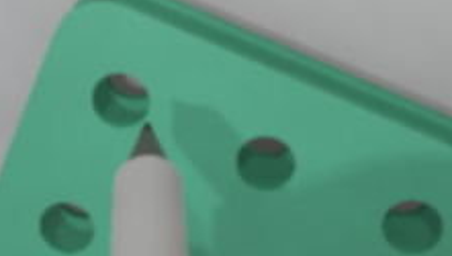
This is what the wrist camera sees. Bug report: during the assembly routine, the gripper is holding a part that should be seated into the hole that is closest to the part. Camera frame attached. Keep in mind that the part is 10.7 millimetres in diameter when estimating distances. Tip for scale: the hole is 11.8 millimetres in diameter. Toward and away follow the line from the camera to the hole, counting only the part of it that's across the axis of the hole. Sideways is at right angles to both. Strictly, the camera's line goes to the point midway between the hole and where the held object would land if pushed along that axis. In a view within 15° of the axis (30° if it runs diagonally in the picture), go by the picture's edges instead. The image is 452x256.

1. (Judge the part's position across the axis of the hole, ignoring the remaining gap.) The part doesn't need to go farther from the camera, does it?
Yes, it does.
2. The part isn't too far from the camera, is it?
No, it isn't.
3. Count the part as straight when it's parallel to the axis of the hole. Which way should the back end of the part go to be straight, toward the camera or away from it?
Toward the camera, by 3°.
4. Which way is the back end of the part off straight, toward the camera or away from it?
Away from the camera, by 3°.
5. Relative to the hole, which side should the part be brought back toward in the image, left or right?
Left
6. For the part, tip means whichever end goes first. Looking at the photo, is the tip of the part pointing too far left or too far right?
It's pointing too far left.
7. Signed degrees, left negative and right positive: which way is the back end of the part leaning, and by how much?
+11°
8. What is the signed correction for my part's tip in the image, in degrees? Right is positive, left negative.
11°
